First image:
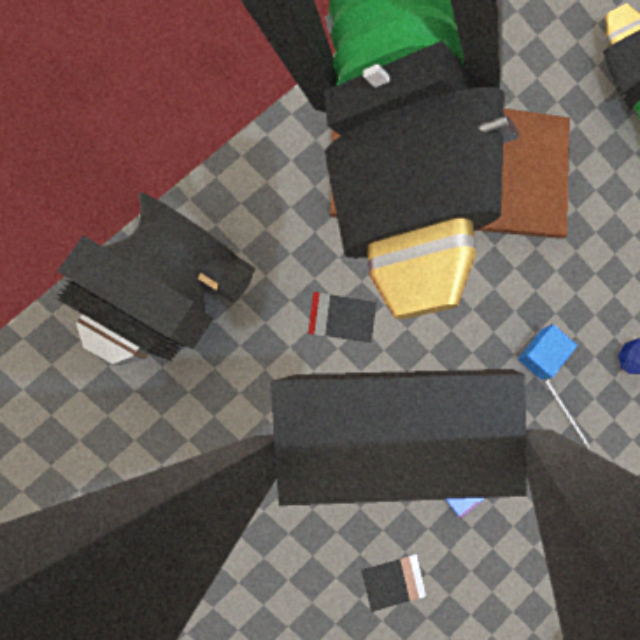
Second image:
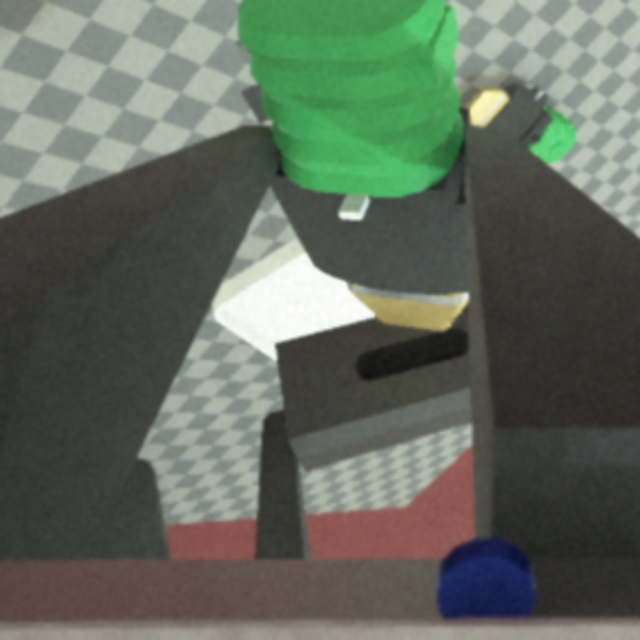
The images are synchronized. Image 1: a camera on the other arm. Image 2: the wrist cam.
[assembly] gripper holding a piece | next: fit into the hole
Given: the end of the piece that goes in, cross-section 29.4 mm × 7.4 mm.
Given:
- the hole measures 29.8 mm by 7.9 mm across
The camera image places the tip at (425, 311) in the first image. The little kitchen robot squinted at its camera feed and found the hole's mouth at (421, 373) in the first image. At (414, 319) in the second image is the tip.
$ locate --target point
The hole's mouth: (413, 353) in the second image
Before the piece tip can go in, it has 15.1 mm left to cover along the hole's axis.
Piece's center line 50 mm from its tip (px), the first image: (408, 120)
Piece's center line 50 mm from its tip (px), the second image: (380, 169)
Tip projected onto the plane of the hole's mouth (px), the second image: (416, 343)
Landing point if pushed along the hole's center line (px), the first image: (427, 373)

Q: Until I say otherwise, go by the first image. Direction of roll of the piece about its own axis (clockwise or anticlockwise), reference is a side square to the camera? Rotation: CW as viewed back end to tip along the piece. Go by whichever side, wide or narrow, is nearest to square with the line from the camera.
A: Clockwise

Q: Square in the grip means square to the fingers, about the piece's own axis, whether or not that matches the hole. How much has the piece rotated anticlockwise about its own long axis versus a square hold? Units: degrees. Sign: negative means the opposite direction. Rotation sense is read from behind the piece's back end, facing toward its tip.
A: -13

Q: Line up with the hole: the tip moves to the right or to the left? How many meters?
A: Left, 0.0014 m

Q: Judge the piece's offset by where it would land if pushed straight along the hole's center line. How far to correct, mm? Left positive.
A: 1.4 mm

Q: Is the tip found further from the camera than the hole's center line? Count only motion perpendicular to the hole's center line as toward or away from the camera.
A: Yes

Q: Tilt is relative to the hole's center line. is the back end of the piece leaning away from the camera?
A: yes

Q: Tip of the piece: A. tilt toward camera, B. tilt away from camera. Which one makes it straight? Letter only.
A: B

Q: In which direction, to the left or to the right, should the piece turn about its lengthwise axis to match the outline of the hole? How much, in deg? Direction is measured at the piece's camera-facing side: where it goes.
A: Right, 28°
